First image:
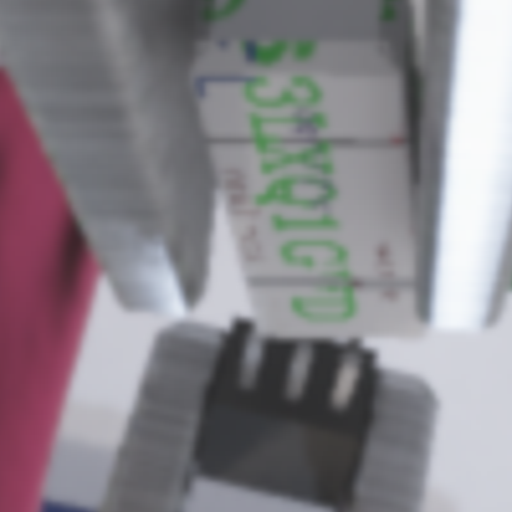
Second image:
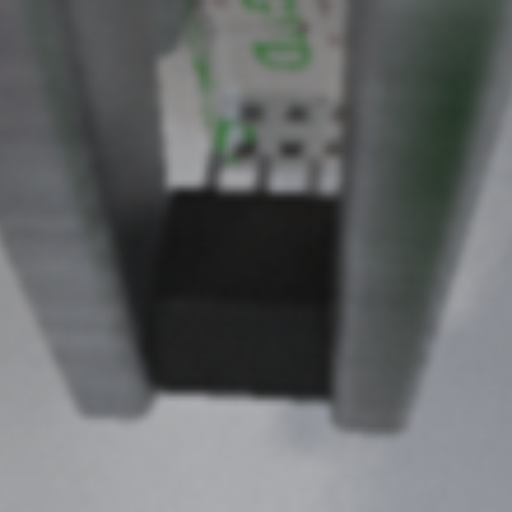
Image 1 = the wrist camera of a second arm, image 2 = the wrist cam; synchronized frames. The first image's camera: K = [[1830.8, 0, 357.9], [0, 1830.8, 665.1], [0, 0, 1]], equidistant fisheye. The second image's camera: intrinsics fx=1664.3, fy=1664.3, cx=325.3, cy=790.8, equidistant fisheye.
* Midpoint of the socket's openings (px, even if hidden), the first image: (345, 288)
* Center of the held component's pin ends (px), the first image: (309, 329)
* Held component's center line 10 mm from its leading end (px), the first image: (290, 397)
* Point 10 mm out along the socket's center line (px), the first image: (356, 353)
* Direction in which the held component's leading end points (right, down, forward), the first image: [0.17, -0.36, -0.92]
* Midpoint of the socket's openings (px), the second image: (294, 134)
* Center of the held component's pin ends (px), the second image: (265, 180)
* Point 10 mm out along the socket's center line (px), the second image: (316, 224)
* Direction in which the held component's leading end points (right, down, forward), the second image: [0.05, -0.83, 0.56]
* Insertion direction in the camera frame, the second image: [-0.17, -0.88, 0.45]
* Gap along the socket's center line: 6 mm
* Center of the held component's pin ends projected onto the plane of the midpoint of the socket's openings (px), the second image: (254, 130)
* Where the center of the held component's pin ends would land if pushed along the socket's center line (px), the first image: (301, 291)

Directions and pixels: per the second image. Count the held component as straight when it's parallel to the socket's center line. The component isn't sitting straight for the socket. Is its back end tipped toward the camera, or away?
Toward

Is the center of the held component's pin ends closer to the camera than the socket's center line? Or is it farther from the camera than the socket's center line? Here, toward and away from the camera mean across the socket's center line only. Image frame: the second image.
Closer

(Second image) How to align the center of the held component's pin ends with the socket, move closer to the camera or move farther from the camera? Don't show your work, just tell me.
Farther

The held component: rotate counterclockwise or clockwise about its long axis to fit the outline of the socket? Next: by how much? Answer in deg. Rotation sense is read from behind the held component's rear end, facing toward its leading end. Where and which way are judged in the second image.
7° clockwise

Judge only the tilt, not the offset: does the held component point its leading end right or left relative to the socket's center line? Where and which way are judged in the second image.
Right

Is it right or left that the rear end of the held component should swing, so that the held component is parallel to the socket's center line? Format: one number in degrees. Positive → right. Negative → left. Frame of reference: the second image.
11

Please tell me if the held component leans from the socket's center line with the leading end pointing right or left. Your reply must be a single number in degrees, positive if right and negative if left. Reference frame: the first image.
14

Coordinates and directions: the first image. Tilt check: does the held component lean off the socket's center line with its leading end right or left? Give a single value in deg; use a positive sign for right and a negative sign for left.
14

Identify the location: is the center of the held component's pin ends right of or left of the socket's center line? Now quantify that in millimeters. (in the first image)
3 mm left

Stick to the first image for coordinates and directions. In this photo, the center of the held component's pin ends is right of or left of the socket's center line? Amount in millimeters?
3 mm left
